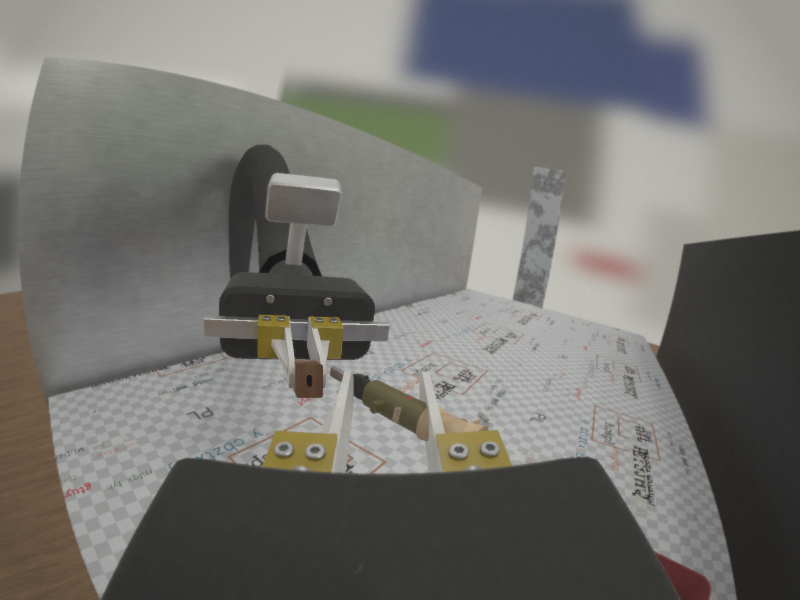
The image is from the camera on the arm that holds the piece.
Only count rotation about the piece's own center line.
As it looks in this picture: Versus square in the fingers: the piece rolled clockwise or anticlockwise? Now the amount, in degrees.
13.0 deg clockwise
